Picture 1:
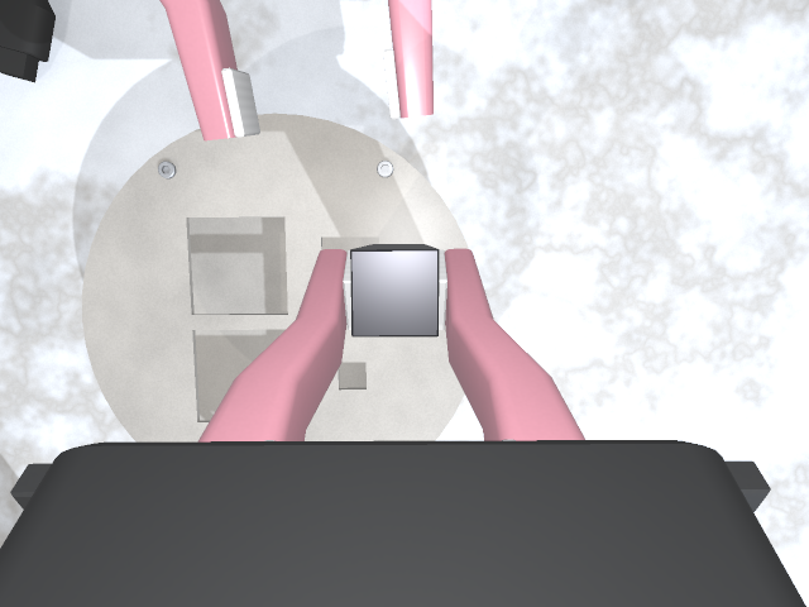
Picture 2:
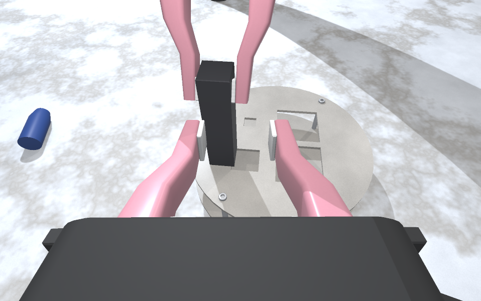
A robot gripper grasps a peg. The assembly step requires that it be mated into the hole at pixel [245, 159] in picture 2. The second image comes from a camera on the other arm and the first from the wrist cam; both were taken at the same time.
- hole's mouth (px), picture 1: (350, 266)
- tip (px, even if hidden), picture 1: (398, 270)
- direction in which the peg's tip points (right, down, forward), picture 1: [0.00, -0.13, 0.99]
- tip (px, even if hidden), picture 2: (223, 156)
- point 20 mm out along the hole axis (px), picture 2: (245, 144)
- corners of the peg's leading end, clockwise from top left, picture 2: (214, 146), (236, 148), (233, 166), (210, 164)
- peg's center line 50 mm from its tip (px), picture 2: (219, 113)
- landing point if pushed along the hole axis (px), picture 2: (223, 156)
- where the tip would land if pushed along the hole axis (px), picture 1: (398, 270)
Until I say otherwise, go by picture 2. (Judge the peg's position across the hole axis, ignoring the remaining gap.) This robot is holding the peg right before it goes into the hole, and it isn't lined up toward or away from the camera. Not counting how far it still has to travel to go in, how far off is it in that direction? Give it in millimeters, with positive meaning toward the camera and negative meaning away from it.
-4.8 mm
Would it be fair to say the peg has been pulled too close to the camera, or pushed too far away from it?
pushed
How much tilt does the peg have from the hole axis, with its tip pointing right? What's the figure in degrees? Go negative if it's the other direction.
0
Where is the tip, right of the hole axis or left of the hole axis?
left
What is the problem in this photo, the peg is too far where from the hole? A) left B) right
A
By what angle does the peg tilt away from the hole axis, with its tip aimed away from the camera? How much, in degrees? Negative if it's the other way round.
0
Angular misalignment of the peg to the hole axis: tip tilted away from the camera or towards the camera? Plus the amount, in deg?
0 deg
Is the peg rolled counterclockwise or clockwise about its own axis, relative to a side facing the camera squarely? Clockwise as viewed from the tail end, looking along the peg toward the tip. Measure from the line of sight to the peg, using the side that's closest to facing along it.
clockwise
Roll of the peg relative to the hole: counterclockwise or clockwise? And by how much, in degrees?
0 deg
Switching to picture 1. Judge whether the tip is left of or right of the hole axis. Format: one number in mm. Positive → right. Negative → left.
+19.2
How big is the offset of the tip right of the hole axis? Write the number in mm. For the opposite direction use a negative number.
+19.2
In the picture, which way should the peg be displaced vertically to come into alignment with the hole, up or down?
Up
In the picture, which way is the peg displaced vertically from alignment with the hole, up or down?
Down
